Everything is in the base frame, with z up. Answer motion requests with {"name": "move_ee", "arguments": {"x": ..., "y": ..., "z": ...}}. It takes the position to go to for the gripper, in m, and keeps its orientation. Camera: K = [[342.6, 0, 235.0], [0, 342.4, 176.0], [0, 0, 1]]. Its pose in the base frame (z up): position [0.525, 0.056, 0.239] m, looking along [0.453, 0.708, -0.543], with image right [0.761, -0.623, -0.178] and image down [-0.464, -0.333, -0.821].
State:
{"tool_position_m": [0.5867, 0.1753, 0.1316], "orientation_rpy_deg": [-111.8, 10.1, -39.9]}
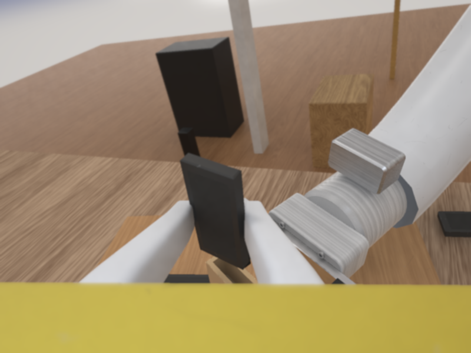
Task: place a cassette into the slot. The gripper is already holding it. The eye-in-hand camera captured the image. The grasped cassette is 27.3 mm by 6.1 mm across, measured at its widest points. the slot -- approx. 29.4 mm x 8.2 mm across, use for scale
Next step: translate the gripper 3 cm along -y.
{"name": "move_ee", "arguments": {"x": 0.5867, "y": 0.1453, "z": 0.1316}}

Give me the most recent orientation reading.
[-111.8, 10.1, -39.9]

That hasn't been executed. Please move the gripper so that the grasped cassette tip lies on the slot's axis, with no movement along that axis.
{"name": "move_ee", "arguments": {"x": 0.5885, "y": 0.1708, "z": 0.1309}}
